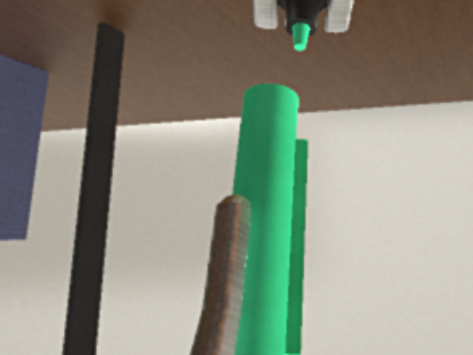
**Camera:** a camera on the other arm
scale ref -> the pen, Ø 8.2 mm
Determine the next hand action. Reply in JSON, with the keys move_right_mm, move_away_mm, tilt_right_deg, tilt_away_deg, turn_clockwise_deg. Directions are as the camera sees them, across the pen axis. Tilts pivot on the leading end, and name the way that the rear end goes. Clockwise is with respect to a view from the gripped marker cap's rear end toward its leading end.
{"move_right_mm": 5.4, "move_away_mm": 2.1, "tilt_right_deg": 0, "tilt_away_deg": 1, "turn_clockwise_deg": 0}
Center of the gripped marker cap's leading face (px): (270, 97)
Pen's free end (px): (299, 47)
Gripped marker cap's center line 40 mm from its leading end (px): (253, 307)
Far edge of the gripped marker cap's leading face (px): (270, 111)
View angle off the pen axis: 55°
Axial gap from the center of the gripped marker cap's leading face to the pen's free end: 0.015 m
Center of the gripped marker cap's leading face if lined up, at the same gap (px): (296, 104)
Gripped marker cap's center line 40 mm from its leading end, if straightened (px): (252, 307)
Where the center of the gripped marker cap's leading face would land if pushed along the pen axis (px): (275, 40)
